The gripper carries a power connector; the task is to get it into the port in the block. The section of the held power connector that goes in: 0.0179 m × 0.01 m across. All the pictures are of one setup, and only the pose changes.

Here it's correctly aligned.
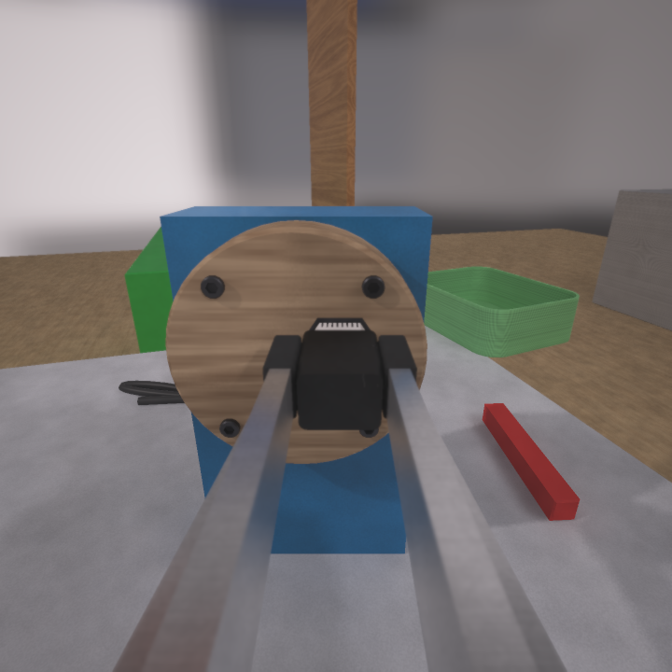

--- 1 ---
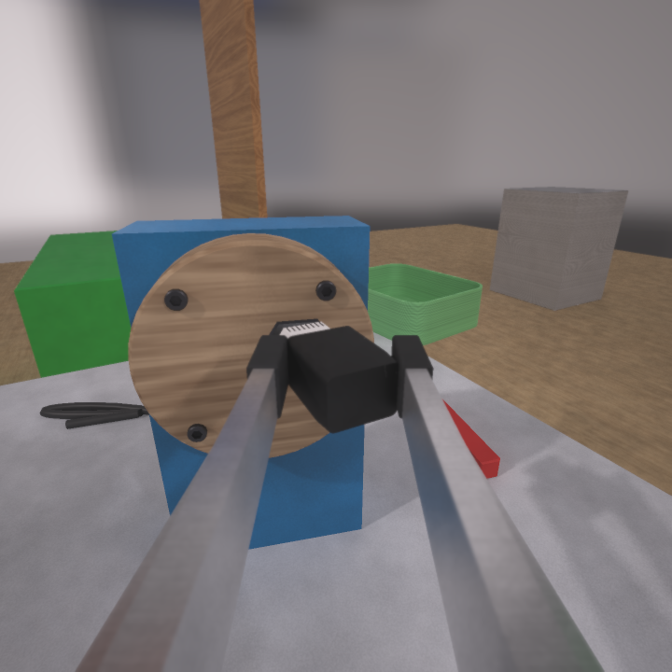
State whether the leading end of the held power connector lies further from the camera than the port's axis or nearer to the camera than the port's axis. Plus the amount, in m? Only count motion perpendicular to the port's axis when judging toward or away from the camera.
0.0054 m nearer
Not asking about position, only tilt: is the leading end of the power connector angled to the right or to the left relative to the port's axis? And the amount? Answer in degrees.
14° left
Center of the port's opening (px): (298, 337)
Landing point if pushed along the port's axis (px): (297, 322)

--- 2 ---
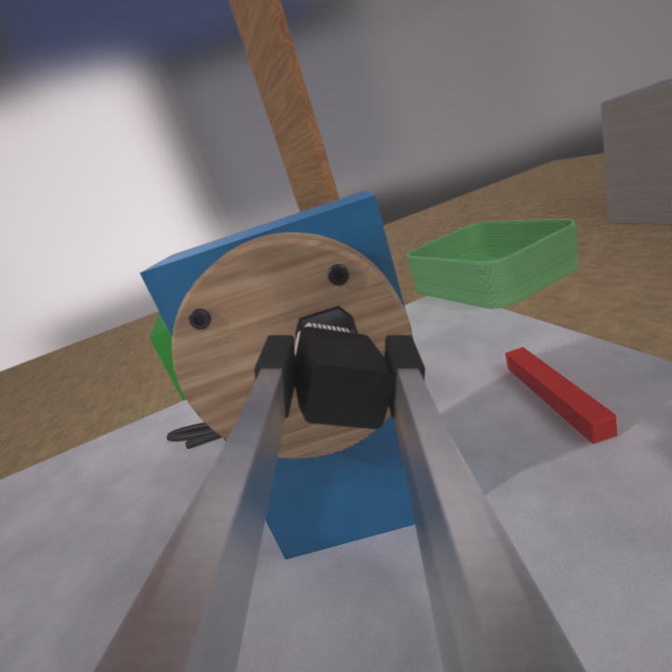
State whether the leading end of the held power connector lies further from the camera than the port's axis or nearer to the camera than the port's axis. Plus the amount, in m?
0.0003 m nearer
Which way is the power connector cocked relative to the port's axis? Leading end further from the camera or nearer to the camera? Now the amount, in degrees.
2° further
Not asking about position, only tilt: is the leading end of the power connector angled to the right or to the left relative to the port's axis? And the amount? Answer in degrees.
8° left
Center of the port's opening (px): (324, 328)
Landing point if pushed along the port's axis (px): (324, 327)

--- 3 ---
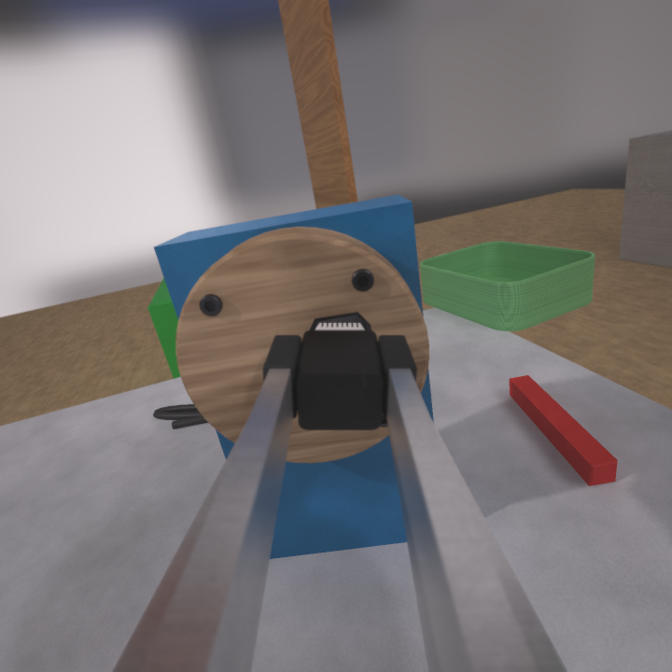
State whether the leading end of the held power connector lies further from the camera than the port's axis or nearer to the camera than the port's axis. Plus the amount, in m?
0.0002 m nearer
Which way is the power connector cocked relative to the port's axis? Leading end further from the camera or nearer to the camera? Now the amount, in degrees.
0°
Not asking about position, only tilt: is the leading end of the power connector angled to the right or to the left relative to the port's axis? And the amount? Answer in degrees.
0°
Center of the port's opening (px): (339, 333)
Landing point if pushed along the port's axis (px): (339, 332)

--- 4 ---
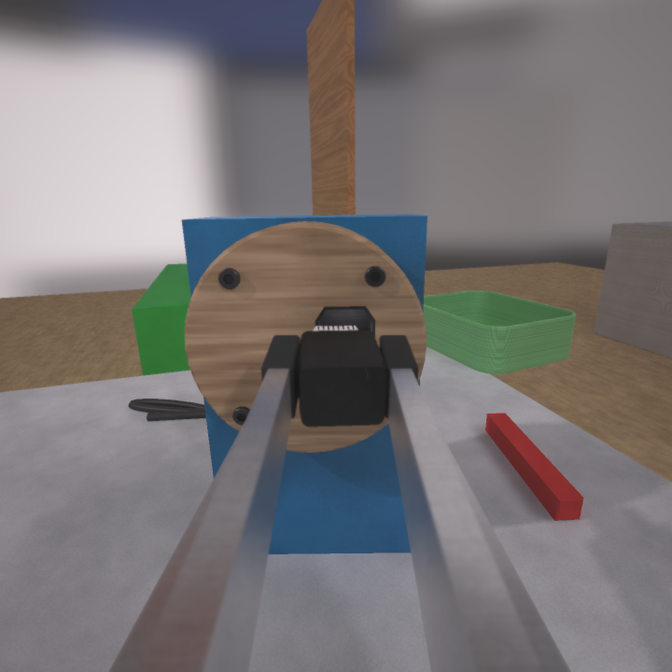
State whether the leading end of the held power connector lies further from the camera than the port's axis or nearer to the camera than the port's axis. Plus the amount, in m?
0.0020 m further
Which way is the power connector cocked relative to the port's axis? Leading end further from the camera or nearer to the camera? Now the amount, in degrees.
1° nearer
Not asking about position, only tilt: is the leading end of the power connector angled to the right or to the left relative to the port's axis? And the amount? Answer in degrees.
3° left
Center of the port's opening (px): (345, 324)
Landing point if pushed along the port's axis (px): (336, 330)
